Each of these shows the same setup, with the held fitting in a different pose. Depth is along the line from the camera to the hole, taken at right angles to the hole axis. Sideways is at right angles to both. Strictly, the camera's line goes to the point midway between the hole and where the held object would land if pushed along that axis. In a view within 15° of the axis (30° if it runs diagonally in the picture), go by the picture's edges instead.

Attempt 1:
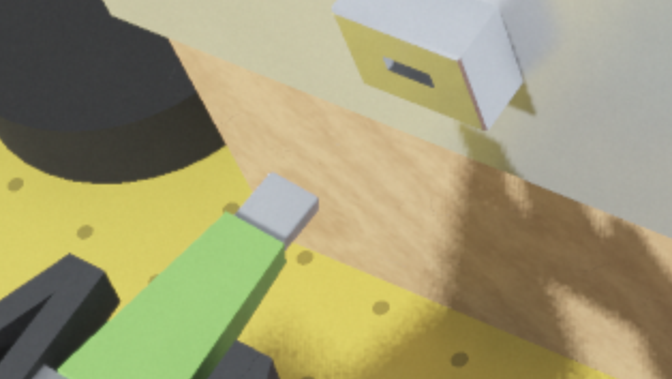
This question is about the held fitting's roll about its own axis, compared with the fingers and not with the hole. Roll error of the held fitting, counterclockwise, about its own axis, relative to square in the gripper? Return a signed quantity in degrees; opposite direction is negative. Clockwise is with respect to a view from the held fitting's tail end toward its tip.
0

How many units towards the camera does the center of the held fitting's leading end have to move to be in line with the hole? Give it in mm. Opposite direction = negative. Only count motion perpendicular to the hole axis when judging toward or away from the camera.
1.6

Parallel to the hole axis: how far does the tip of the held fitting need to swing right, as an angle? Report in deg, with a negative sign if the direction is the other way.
-2

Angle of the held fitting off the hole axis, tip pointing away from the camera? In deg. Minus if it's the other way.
3

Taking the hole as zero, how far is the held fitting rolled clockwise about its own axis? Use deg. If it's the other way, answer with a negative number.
14
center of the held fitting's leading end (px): [295, 190]

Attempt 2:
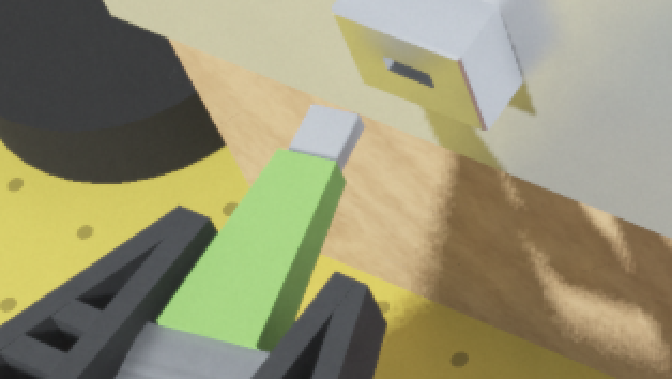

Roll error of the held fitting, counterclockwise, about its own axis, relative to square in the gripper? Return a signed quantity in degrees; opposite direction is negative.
0

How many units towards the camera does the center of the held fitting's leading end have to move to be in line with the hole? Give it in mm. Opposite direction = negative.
9.8

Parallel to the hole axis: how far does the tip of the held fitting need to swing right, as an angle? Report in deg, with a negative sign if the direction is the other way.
8

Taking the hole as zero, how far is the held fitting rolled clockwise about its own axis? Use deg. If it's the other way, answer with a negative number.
0
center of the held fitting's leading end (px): [338, 115]

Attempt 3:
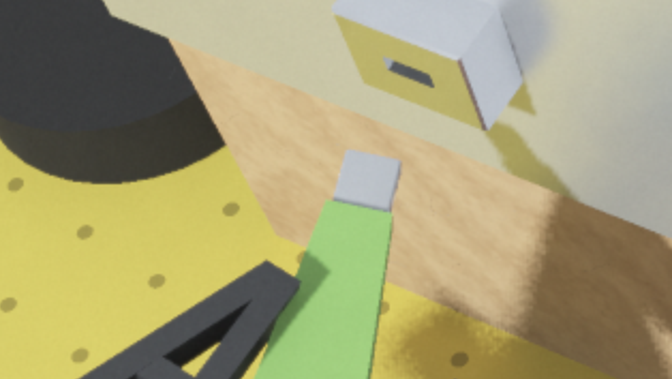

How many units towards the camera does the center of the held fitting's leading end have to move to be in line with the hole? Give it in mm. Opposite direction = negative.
2.6

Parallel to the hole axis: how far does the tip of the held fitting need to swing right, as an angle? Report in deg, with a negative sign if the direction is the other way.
18

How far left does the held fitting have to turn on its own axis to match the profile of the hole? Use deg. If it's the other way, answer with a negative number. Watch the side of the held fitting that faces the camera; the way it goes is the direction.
17
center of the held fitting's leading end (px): [374, 159]

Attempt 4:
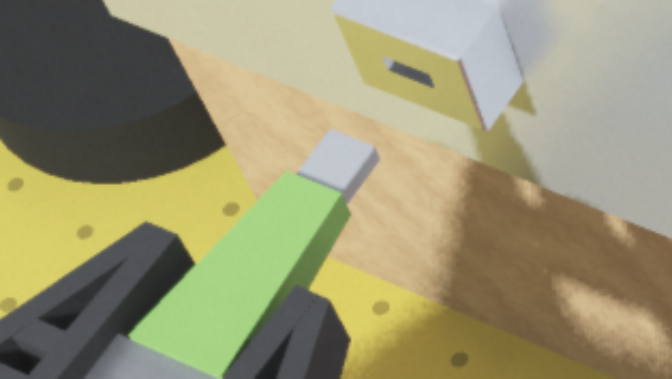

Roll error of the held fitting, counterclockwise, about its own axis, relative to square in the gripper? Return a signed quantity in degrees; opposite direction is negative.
0

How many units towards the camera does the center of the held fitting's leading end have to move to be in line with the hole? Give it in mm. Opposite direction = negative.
0.0

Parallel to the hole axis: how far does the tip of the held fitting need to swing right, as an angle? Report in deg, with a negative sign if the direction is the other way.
0

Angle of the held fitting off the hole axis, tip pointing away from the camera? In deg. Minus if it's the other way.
0

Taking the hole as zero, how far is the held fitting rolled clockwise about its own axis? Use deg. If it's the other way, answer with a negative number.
0
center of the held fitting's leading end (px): [355, 143]

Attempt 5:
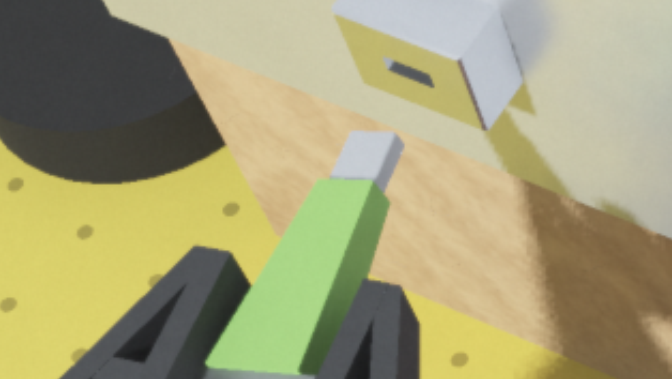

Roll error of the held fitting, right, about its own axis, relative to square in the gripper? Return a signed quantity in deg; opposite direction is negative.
-14

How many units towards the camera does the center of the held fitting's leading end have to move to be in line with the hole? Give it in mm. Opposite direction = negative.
1.0

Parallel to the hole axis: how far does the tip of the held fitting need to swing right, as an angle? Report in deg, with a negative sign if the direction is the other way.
10

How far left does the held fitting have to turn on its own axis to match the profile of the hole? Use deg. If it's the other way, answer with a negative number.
-14
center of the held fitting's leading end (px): [378, 137]
